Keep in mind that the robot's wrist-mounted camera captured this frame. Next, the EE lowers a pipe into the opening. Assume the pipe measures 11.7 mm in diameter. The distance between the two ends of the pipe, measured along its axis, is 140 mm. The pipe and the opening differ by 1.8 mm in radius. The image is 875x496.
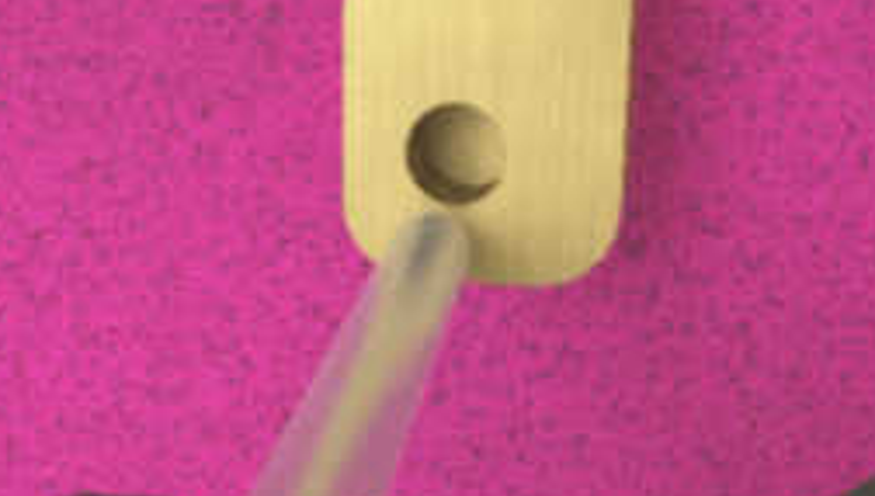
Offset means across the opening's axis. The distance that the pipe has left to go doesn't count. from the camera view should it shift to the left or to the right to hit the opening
to the right
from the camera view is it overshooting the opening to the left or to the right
to the left
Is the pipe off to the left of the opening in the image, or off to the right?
It's off to the left.
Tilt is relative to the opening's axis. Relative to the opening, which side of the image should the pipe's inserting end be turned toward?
Right
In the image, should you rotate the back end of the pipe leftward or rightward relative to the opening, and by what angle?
Leftward, 2°
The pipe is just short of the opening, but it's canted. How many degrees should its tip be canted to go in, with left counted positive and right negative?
-2°
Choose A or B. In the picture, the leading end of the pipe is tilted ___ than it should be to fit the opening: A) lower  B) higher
B
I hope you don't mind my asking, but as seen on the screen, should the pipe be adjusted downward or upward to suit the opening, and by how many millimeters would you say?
Upward, 13.6 mm
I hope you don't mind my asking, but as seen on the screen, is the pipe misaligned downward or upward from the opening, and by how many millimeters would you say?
Downward, 13.6 mm
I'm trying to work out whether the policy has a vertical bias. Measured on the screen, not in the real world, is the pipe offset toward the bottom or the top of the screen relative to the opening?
Bottom
